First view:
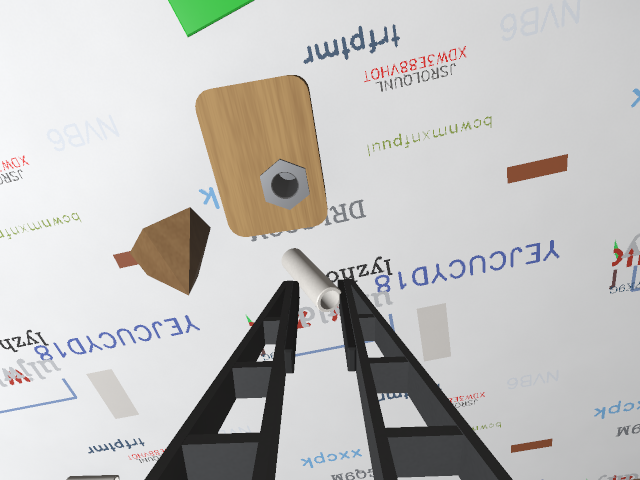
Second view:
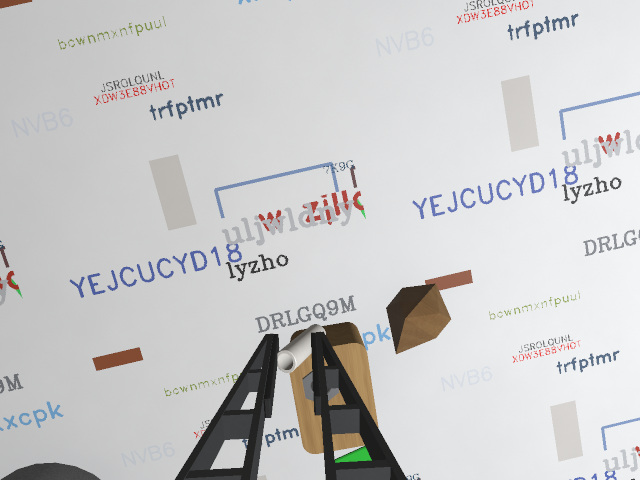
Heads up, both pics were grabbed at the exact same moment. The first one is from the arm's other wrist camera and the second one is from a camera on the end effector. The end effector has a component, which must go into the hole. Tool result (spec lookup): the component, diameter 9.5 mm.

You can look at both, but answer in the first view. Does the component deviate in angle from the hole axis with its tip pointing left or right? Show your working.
Tip at (292, 259)
30 mm back along its center line: (327, 297)
If it were straight, that would be at (288, 301)
The difference has a component of 38.2 px right
At about 3.05 px/mm, that's 38.2 / 3.05 = 12.5 mm
Its rear end leans asin(12.5 / 30) = 25° that way, so its tip points left
Answer: Left

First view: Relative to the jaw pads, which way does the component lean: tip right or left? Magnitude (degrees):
Left, 25 degrees

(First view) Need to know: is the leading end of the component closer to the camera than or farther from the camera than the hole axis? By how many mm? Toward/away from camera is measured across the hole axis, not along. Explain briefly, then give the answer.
The first view: tip at (292, 259), hole at (284, 185)
The second view: tip at (316, 333), hole at (320, 386)
Let g be the gap along the axis, d the offset away from the first view's camera, and s the offset to the right in the first view
s ≈ 7.1 mm
In the first view it looks 27.4 mm out along the axis: 0.29 g + 0.95 d - 0.09 s = 27.4
In the second view it looks -23.3 mm out along the axis: 0.49 g - 0.84 d - 0.22 s = -23.3
Solving: g = 4.1 mm, d = 28.3 mm
Answer: Farther, 28.3 mm
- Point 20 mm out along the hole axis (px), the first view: (280, 202)
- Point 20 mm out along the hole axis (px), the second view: (323, 409)
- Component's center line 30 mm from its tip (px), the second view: (287, 359)
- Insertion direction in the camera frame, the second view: [-0.05, -0.13, 0.99]
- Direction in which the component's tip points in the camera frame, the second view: [0.38, -0.11, 0.92]
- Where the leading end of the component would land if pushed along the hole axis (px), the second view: (316, 330)
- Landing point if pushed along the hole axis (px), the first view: (293, 254)

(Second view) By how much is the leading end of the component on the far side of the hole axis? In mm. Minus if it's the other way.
-29.0
